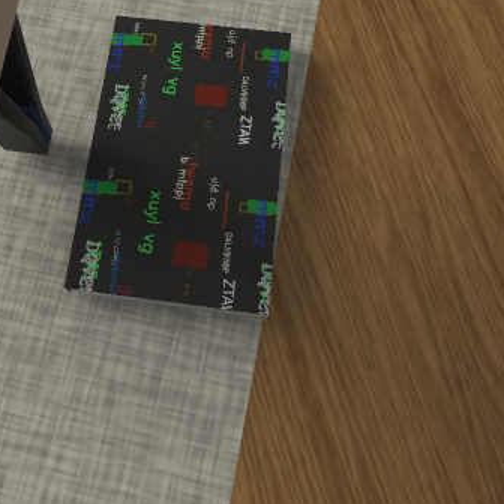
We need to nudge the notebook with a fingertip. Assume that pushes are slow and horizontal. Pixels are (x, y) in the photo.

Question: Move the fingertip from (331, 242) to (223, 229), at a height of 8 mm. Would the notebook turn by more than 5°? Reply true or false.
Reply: true
